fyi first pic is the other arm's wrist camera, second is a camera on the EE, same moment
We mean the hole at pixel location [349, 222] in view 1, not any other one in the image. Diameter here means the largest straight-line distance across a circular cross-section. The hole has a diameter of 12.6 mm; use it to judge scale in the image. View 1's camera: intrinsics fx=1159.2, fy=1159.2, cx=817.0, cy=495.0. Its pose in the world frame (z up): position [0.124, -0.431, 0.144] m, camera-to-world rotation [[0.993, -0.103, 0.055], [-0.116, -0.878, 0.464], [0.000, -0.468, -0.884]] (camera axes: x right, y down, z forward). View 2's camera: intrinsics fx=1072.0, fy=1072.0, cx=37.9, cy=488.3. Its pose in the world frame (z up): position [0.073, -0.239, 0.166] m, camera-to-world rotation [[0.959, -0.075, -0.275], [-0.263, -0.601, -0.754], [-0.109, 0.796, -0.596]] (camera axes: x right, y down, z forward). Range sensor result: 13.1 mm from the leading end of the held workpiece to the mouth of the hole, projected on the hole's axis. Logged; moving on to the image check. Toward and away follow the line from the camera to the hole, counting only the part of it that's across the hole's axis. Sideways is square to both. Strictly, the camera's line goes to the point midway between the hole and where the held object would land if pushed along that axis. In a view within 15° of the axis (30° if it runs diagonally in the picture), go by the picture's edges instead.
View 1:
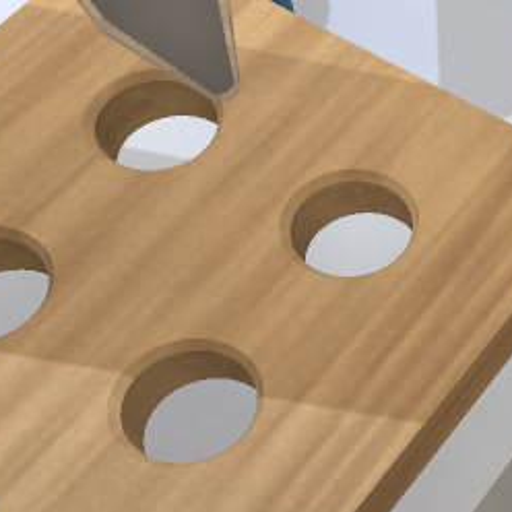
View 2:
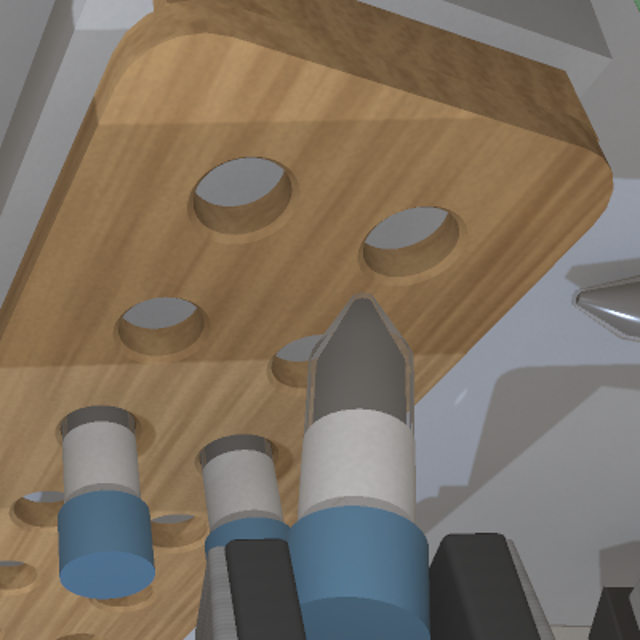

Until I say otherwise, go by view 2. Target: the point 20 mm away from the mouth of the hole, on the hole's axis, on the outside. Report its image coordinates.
x=446, y=359
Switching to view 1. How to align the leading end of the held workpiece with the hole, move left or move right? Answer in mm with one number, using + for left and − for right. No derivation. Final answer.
-6.0
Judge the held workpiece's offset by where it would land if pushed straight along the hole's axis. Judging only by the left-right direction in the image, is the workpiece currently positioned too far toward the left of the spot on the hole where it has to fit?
Yes
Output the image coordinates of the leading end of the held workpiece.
x=225, y=91
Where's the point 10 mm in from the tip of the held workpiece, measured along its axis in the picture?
x=166, y=4
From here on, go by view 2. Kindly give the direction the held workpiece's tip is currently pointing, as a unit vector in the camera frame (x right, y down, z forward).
[0.20, -0.78, 0.59]
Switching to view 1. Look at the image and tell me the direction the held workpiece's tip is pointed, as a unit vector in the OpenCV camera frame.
[0.09, 0.48, 0.87]
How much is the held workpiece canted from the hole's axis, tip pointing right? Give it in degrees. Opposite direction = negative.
8
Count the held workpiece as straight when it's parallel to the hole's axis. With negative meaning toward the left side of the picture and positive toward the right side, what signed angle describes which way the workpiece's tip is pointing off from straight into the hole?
+8°
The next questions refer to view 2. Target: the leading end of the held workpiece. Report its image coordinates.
x=362, y=301
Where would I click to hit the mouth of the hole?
x=412, y=247
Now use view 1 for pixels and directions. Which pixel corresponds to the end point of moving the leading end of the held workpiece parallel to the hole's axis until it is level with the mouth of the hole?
x=267, y=179
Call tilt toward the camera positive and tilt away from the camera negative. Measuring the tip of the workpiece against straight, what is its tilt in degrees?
+10°
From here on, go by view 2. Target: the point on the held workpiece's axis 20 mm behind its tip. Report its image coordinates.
x=358, y=420
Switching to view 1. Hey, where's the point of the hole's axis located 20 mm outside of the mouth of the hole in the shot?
x=296, y=86
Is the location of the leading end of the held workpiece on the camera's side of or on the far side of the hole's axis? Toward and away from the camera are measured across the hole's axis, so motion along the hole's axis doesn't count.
far side
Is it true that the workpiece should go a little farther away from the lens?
No
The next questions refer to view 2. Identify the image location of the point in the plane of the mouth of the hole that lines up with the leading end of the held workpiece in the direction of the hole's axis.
x=343, y=229
